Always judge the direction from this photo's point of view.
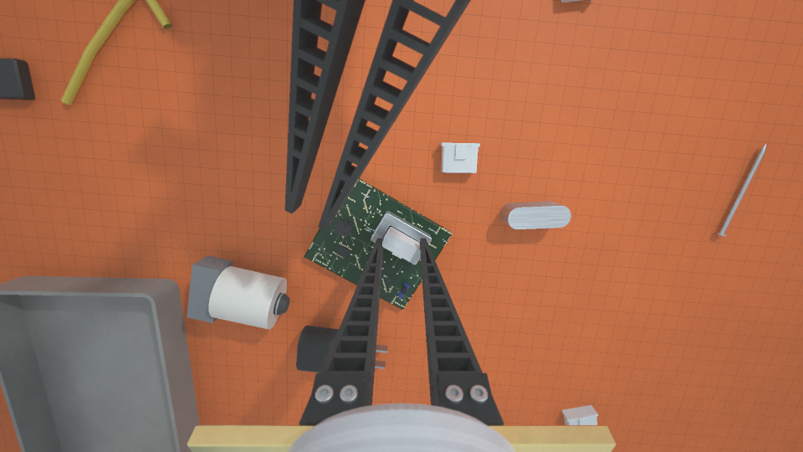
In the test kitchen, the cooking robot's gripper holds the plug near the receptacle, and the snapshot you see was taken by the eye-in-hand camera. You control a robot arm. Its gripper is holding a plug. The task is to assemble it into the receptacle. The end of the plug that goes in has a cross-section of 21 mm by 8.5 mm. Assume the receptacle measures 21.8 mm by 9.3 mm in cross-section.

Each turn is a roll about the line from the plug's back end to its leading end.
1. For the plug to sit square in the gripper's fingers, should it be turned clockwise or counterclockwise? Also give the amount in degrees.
30 degrees counterclockwise
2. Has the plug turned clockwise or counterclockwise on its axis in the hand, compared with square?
Clockwise
